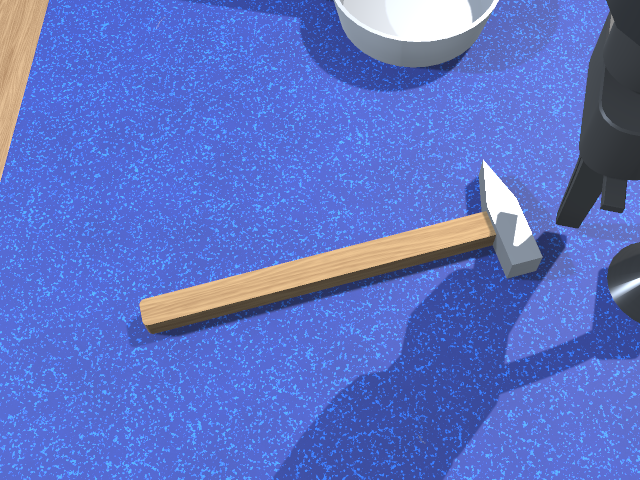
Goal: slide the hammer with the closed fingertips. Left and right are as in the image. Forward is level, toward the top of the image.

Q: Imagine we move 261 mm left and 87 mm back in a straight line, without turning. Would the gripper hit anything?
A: Yes.
